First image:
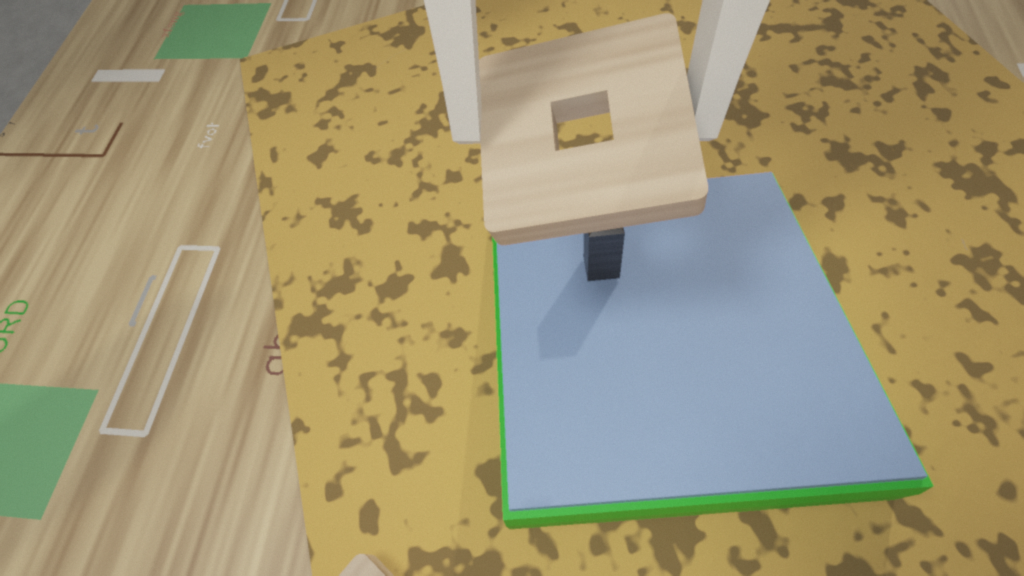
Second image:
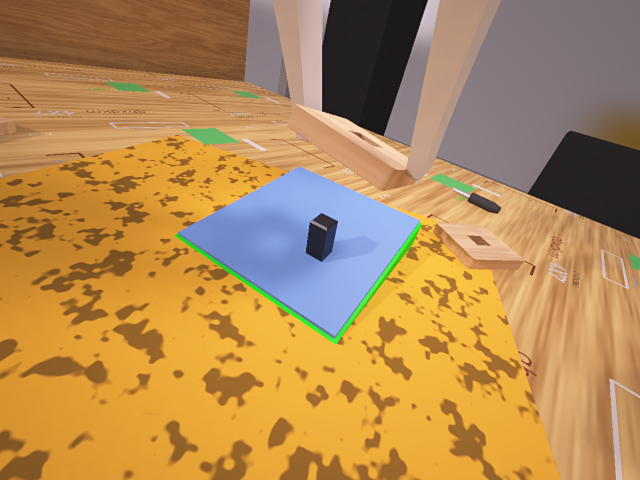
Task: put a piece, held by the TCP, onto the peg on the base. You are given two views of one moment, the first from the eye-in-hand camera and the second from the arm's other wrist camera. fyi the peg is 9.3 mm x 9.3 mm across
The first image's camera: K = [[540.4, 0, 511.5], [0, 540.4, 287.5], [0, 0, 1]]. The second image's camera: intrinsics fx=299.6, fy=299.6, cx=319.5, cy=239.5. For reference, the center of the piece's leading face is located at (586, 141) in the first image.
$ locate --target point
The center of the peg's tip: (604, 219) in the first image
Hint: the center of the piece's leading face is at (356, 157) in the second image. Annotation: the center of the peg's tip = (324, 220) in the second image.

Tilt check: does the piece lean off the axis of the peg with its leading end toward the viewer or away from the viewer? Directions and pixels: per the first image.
Away

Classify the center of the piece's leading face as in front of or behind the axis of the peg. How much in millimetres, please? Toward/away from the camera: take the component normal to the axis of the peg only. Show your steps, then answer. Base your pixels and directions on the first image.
The first image: leading end at (586, 141), peg at (604, 219)
The second image: leading end at (356, 157), peg at (324, 220)
Let g be the gap along the axis, d the offset away from the first image's camera, and s the offset to the right in the first image
s ≈ -5.1 mm
In the first image it looks 16.4 mm out along the axis: 0.69 g + 0.72 d + 0.02 s = 16.4
In the second image it looks 25.7 mm out along the axis: 0.8 g - 0.47 d + 0.36 s = 25.7
Solving: g = 30.6 mm, d = -6.4 mm
Final answer: 6.4 mm in front

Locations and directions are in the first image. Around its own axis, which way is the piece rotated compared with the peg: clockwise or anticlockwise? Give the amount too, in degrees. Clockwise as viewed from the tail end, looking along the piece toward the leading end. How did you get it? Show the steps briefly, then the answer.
Across its leading end, its midline runs from (491, 159) to (688, 121)
Matched to the peg, that would run from (491, 163) to (687, 116)
So it's rolled about 3° clockwise
Final answer: 3° clockwise

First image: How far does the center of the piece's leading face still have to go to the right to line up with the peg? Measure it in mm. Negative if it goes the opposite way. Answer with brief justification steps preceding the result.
Leading end at (586, 141), peg at (604, 219)
Gap along the axis ≈ 30.4 mm
Pushed straight on, it lands at (583, 237)
Its miss has a component of 19.6 px to the left
Scale that way ≈ 3.89 px/mm
Offset = 19.6 / 3.89 = 5.0 mm
Final answer: 5.0

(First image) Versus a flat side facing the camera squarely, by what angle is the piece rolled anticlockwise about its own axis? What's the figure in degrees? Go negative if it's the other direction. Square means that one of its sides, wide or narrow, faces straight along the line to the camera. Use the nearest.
-5

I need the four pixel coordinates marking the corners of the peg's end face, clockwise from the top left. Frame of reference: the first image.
(587, 211), (616, 208), (621, 229), (591, 231)

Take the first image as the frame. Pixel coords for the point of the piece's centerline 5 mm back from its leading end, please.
(582, 127)

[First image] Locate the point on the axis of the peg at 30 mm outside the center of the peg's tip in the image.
(610, 123)

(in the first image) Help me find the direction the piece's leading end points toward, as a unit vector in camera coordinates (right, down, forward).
[0.25, 0.29, 0.92]

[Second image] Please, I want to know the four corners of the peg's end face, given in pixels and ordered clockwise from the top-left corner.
(312, 220), (322, 212), (336, 219), (326, 227)

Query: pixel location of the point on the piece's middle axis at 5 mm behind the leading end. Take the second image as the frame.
(362, 145)

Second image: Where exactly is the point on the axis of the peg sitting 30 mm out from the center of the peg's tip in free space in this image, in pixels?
(335, 157)

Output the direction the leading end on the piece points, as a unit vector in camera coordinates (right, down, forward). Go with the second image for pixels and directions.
[-0.44, 0.77, 0.46]

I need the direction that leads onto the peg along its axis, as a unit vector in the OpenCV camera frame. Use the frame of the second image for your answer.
[-0.13, 0.75, 0.65]

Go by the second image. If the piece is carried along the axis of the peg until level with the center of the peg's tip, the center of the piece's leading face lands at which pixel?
(342, 220)

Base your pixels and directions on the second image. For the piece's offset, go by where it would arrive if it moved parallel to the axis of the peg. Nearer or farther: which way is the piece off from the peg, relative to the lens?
Farther

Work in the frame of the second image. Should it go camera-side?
Yes.

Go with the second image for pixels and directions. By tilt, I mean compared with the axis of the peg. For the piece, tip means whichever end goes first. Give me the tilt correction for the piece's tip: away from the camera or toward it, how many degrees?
Away from the camera, 13°

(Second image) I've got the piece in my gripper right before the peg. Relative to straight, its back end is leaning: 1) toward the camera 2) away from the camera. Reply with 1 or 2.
2
